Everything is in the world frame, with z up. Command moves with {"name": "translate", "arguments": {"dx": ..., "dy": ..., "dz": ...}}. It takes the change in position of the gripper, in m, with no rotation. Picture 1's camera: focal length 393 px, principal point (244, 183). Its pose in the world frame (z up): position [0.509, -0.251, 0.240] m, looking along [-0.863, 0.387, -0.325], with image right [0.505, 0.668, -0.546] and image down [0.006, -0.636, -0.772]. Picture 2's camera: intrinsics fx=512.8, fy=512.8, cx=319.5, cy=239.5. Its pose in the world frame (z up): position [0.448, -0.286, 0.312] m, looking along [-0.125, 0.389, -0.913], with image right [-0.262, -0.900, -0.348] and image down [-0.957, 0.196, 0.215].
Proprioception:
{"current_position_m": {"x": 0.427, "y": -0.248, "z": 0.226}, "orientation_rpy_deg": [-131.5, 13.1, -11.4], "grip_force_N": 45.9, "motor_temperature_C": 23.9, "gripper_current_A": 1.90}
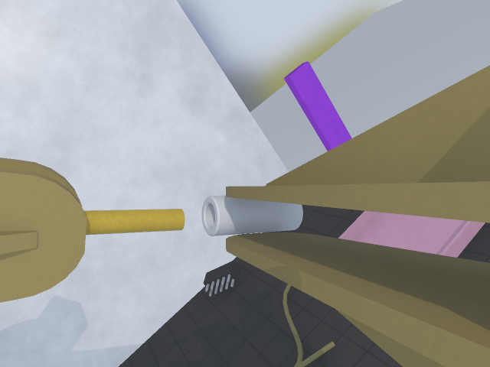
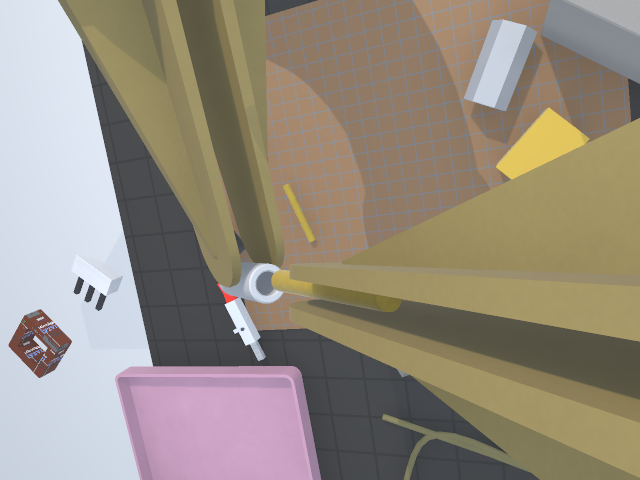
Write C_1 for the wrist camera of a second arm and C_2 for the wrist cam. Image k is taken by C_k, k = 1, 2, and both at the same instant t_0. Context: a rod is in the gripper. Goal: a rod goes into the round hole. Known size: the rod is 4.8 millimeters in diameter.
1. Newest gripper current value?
1.90 A
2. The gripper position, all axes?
{"x": 0.427, "y": -0.248, "z": 0.226}
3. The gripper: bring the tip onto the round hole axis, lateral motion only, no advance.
{"name": "translate", "arguments": {"dx": -0.001, "dy": 0.000, "dz": 0.000}}
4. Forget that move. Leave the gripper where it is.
{"name": "translate", "arguments": {"dx": 0.000, "dy": 0.000, "dz": 0.000}}
